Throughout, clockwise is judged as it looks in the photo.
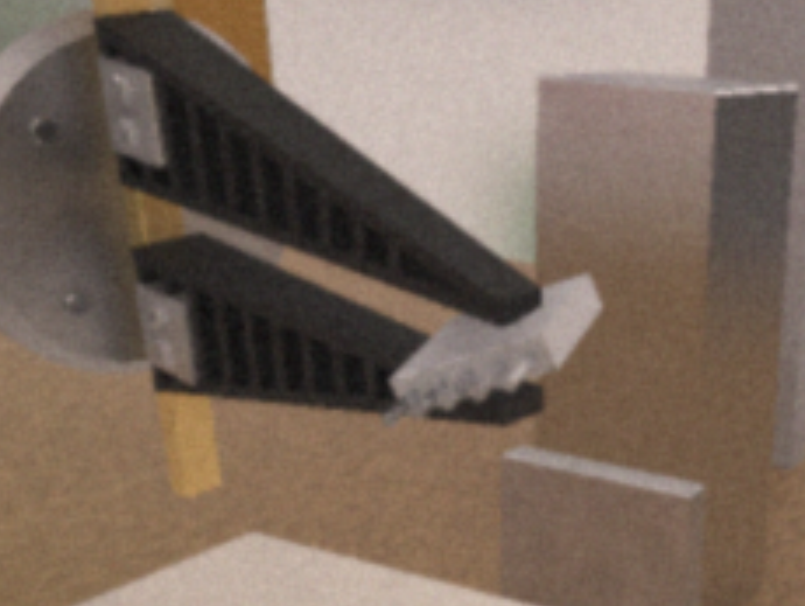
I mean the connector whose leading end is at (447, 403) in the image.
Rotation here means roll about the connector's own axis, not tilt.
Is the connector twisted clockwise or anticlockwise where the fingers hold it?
Anticlockwise

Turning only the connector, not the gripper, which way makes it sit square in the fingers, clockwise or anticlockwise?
Clockwise
